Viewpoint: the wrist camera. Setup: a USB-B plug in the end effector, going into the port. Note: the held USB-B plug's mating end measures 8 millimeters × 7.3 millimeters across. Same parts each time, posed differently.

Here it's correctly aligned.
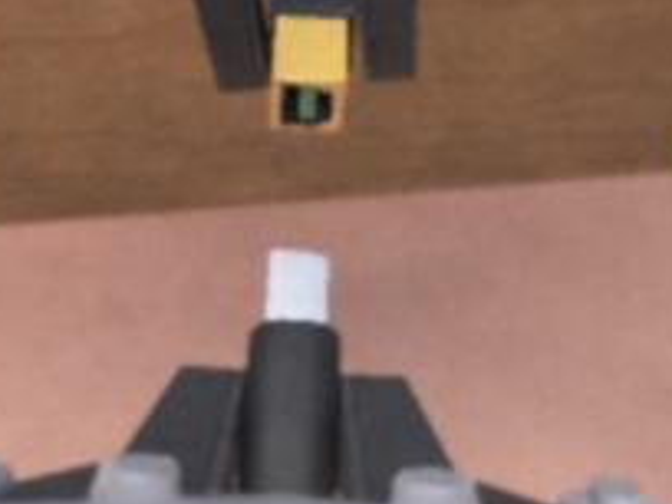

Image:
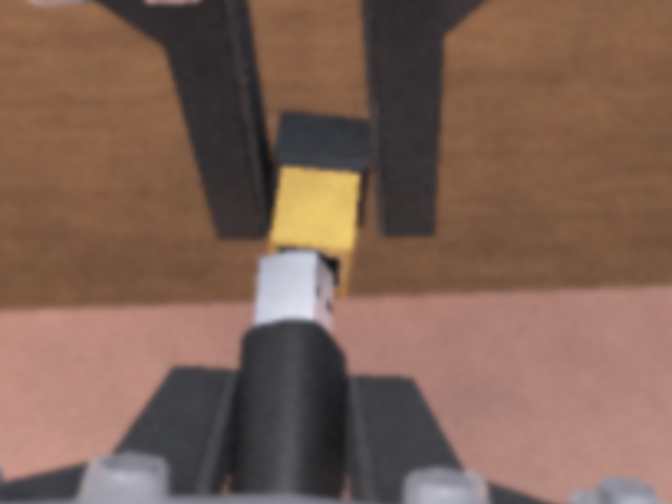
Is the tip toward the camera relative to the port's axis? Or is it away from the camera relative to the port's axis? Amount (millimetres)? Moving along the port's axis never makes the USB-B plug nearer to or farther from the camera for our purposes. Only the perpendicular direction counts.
0.8 mm toward
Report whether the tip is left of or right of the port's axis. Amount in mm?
1.5 mm left
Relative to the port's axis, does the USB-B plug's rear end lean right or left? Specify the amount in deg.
4 deg right
